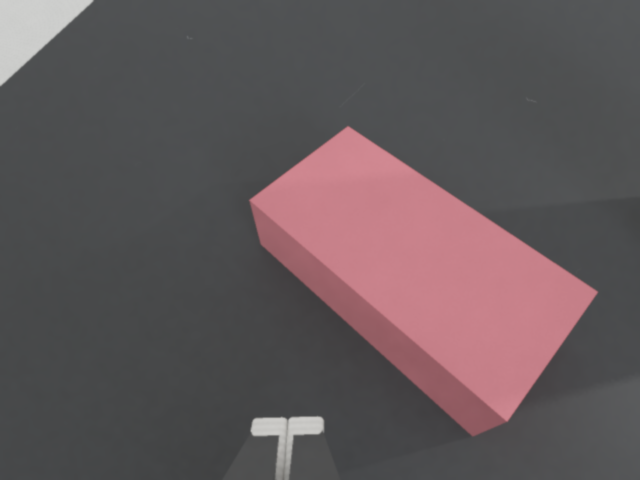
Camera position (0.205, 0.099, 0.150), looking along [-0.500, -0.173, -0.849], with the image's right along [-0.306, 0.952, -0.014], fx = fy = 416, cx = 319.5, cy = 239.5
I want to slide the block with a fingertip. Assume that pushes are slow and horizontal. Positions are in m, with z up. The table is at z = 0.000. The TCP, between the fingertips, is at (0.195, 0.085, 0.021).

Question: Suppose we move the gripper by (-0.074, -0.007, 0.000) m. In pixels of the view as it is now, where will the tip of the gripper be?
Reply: (341, 226)

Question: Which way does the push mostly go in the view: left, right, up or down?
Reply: up

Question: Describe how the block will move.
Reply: It slides, and turns clockwise by about 30° (seen from above).
